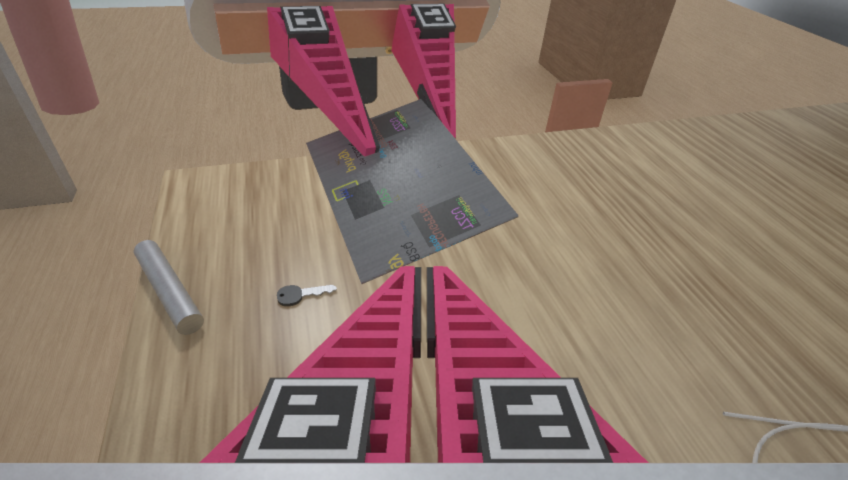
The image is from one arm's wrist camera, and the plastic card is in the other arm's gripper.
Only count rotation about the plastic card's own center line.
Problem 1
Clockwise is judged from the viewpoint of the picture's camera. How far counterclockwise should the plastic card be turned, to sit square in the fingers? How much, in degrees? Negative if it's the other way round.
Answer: -17
